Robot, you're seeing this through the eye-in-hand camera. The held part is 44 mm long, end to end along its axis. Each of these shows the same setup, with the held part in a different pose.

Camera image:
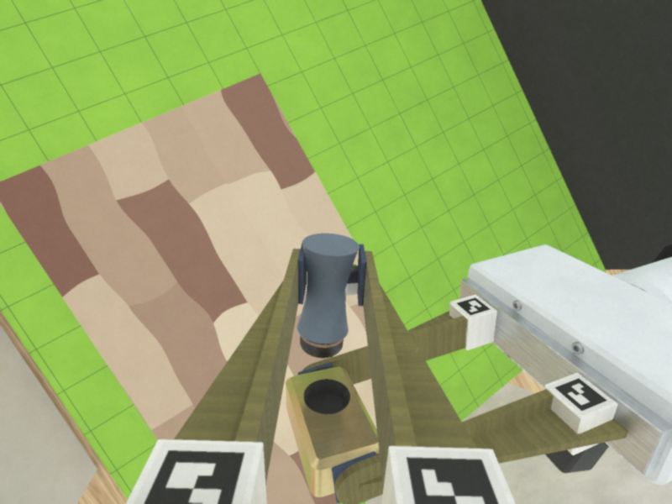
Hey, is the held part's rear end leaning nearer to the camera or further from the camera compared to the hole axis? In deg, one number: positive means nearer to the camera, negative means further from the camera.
0
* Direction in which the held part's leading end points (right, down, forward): [-0.09, 0.91, 0.41]
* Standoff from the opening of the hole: 17.5 mm

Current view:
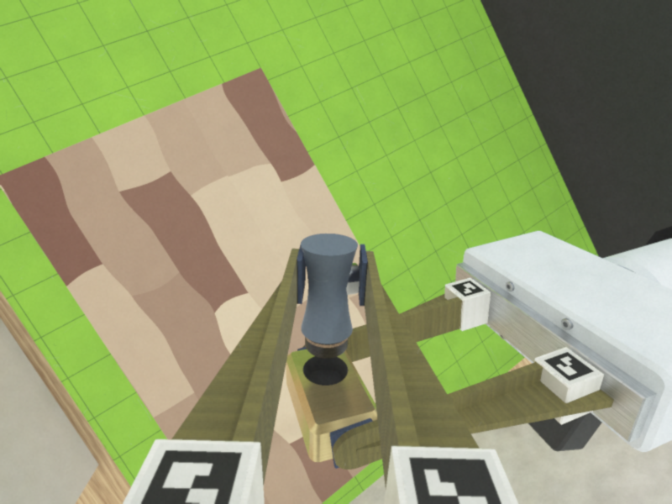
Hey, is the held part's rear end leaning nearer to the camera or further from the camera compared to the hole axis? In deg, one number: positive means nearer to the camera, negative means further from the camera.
0
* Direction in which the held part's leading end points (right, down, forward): [-0.03, 0.91, 0.41]
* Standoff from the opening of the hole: 12.0 mm

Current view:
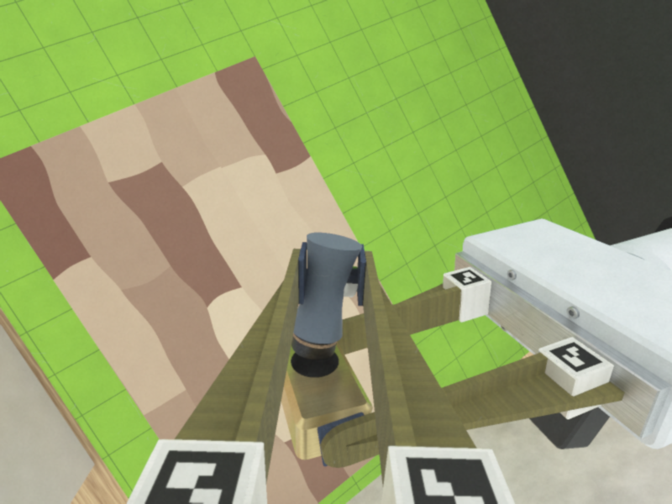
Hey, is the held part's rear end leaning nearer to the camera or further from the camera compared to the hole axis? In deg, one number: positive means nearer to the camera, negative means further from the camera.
-7
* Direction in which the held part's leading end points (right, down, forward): [-0.19, 0.94, 0.28]
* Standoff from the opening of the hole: 3.4 mm

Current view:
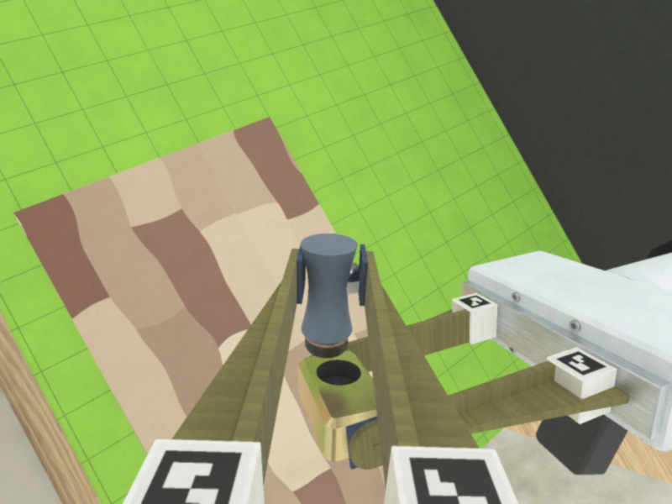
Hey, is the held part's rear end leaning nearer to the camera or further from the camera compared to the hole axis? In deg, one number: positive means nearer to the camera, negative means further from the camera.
9
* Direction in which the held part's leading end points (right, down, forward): [-0.03, 0.91, 0.41]
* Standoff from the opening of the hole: 12.8 mm

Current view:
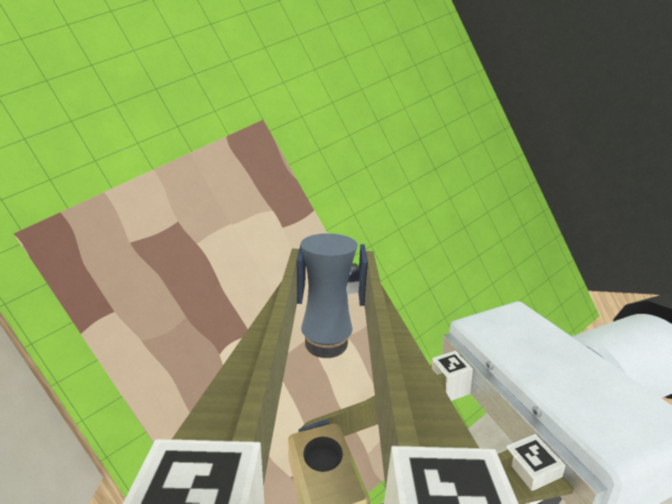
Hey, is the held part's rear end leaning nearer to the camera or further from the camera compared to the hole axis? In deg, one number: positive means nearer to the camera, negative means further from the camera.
0
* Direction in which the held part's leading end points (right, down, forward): [-0.03, 0.91, 0.41]
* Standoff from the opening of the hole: 63.0 mm

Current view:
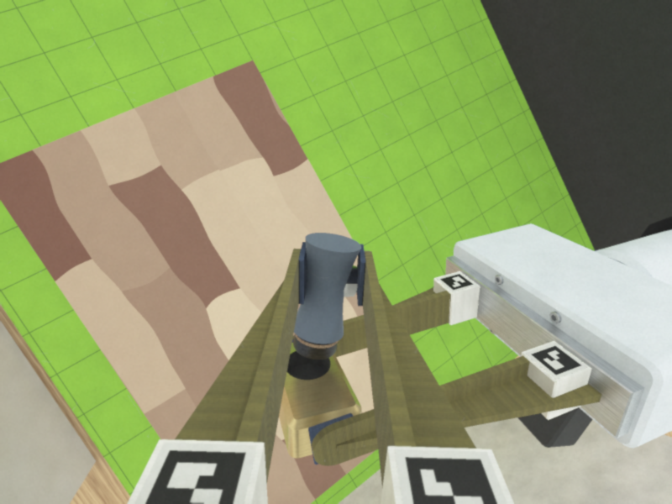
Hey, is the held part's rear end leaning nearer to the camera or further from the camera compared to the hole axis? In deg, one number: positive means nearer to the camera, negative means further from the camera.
-5
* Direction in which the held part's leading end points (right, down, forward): [-0.17, 0.93, 0.33]
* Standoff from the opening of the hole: 8.4 mm

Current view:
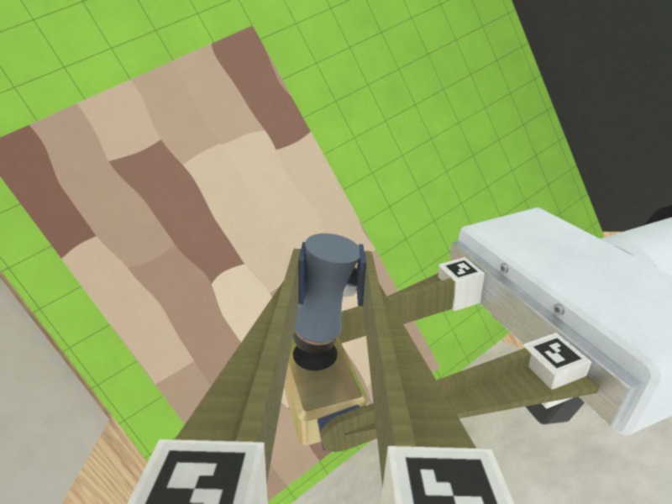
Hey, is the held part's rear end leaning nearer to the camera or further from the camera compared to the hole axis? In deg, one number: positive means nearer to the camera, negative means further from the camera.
1
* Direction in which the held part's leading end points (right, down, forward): [-0.19, 0.85, 0.49]
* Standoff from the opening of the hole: 6.6 mm
